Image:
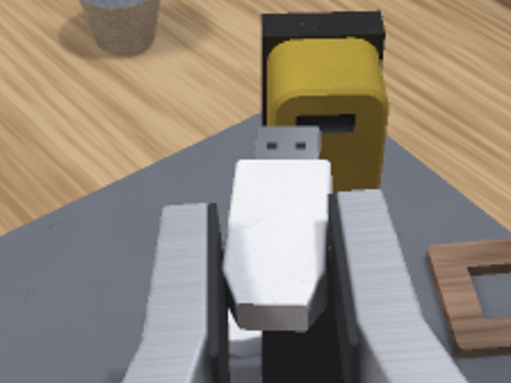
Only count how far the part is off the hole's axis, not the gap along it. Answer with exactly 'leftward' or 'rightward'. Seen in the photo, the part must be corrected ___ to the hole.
rightward
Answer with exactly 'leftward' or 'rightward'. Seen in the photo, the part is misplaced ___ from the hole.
leftward
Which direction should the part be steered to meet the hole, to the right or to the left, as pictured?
It should be steered to the right.
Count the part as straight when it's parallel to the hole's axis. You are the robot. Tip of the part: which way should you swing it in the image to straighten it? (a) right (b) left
b
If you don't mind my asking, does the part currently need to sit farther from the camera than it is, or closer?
farther
